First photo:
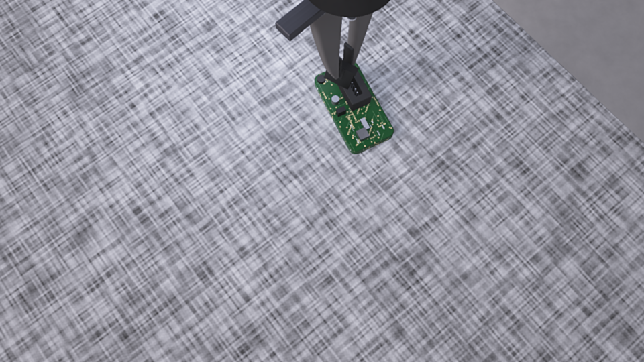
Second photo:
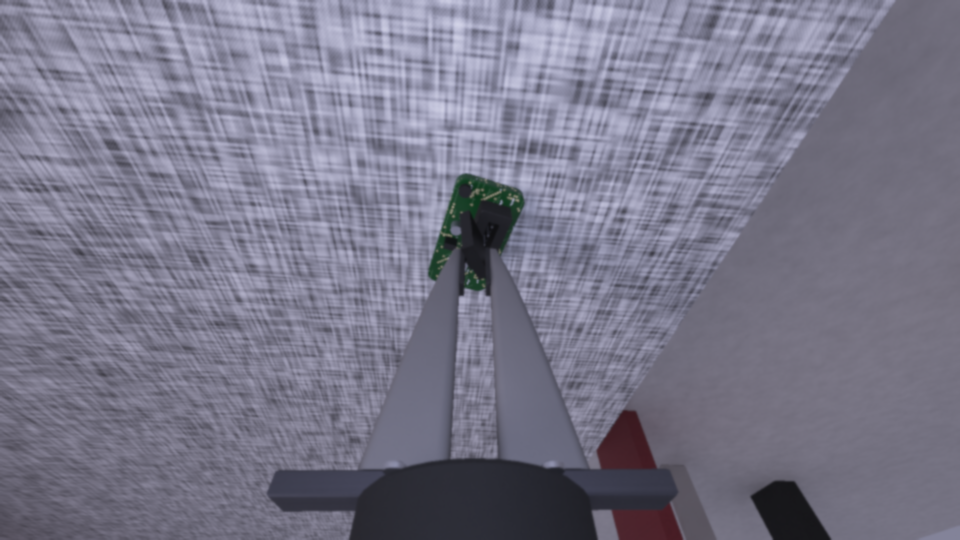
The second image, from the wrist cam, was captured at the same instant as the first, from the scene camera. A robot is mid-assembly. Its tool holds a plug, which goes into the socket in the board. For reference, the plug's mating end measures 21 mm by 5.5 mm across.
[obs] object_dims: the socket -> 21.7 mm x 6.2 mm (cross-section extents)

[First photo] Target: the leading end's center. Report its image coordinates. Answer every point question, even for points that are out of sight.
[337, 81]

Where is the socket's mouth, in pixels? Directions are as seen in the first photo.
[352, 83]

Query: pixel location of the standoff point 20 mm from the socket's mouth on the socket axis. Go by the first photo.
[354, 70]

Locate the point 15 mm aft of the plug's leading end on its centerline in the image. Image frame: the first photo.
[340, 72]

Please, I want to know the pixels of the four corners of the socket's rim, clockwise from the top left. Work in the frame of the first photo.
[343, 73], [350, 70], [362, 93], [355, 96]

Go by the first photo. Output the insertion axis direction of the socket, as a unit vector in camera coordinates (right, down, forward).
[0.00, 0.29, 0.96]

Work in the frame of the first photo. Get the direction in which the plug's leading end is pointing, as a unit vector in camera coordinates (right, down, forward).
[-0.14, 0.26, 0.95]

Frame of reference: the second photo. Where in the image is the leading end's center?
[471, 226]

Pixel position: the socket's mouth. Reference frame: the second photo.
[487, 239]

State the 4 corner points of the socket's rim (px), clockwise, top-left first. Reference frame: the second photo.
[488, 221], [499, 224], [486, 256], [475, 253]

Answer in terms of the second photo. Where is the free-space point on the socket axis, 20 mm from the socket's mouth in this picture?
[488, 263]

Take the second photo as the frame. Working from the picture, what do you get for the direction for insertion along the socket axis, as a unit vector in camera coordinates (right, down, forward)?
[-0.01, -0.64, 0.77]

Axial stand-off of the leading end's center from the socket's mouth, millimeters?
1.6 mm

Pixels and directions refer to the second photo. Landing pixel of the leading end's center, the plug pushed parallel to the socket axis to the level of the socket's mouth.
[471, 224]

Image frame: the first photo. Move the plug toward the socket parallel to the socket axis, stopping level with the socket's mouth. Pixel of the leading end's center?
[337, 82]

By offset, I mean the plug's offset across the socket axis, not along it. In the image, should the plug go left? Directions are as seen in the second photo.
No

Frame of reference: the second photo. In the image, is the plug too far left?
Yes

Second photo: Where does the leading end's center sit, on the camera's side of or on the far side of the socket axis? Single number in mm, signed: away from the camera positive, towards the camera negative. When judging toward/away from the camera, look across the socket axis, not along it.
-9.6

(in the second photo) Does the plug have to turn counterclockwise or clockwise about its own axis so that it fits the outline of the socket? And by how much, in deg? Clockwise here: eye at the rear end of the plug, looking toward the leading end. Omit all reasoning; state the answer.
39.2 deg clockwise

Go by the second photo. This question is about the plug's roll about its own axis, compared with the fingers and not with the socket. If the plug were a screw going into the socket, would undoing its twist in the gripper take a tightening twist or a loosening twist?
It would take a tightening twist of 21.2 degrees.

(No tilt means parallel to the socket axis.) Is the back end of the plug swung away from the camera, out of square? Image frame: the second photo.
Yes

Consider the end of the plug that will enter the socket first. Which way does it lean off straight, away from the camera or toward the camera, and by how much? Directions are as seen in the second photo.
Toward the camera, 6.9°

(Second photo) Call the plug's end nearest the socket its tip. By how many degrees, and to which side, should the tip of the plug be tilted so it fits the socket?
4.7° to the right
